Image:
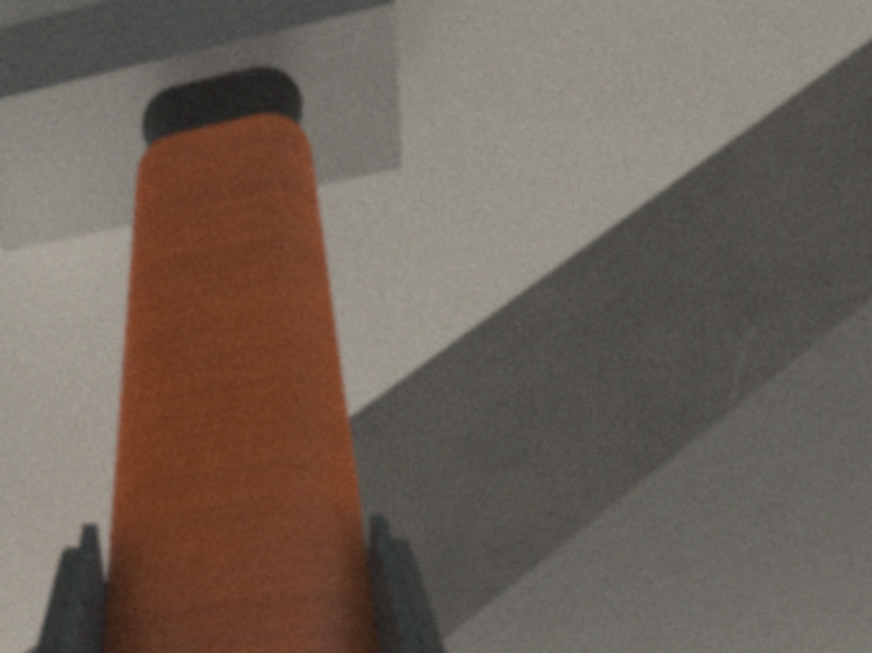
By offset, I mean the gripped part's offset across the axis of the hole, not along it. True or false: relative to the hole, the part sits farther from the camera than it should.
False

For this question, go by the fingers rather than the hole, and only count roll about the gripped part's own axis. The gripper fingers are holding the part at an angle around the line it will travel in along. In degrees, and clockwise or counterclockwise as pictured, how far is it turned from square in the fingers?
11 degrees, counterclockwise

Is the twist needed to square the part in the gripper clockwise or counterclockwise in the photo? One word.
clockwise
